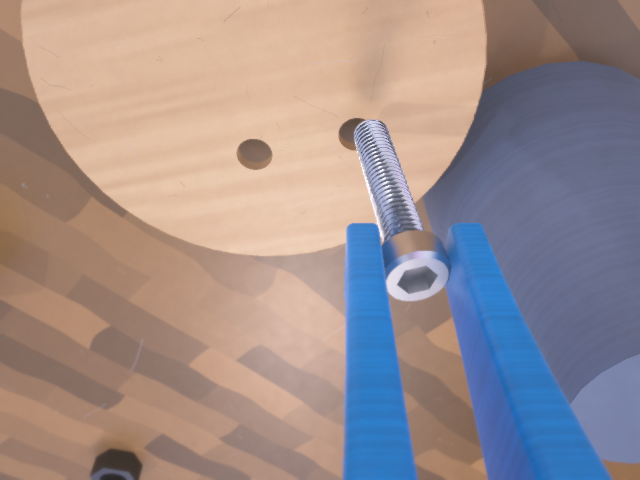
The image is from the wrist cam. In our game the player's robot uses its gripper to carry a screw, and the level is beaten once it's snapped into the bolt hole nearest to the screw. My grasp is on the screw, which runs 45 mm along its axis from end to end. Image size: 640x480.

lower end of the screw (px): x=370, y=133
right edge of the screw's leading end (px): x=387, y=129
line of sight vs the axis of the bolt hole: 29°
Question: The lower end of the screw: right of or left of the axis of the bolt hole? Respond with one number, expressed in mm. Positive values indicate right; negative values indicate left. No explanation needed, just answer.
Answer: +3
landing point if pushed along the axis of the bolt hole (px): x=368, y=118
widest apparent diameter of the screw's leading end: 34 px
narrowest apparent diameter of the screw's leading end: 28 px
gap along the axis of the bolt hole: 7 mm
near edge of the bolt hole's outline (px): x=354, y=118
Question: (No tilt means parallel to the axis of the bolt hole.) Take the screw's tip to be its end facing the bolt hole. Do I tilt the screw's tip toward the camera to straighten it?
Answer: No.
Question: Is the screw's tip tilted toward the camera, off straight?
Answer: Yes.
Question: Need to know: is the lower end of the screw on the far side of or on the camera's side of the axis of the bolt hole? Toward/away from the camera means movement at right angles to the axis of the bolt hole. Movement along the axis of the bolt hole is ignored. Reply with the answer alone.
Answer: camera's side
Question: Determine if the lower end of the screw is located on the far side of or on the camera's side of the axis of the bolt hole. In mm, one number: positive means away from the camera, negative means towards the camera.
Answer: -4
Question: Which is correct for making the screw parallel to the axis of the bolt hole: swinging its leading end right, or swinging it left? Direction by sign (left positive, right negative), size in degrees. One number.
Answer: -6
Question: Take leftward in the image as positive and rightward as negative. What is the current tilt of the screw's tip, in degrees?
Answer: 6°
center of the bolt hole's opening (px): x=356, y=134
